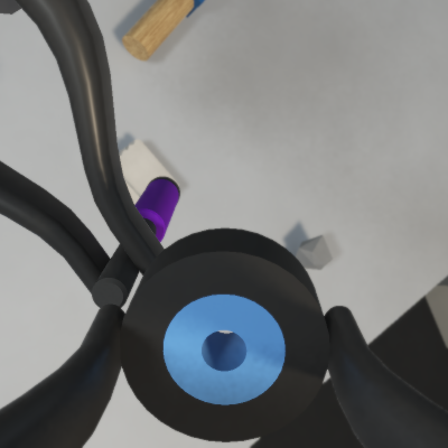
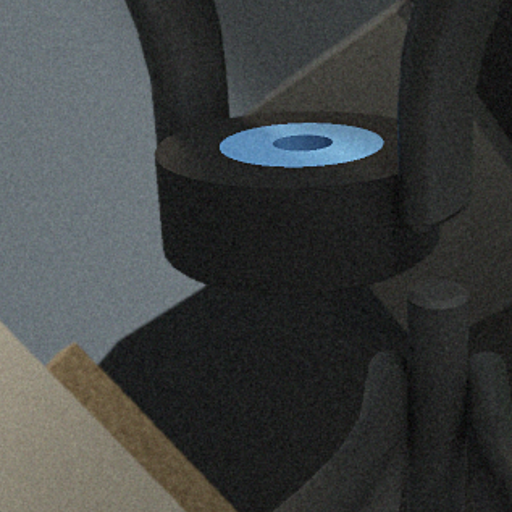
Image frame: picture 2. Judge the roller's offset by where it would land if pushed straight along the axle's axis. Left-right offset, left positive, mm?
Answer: 21 mm
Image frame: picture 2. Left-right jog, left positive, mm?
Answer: -21 mm
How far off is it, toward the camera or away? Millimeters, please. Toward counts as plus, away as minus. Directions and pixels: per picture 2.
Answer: -21 mm
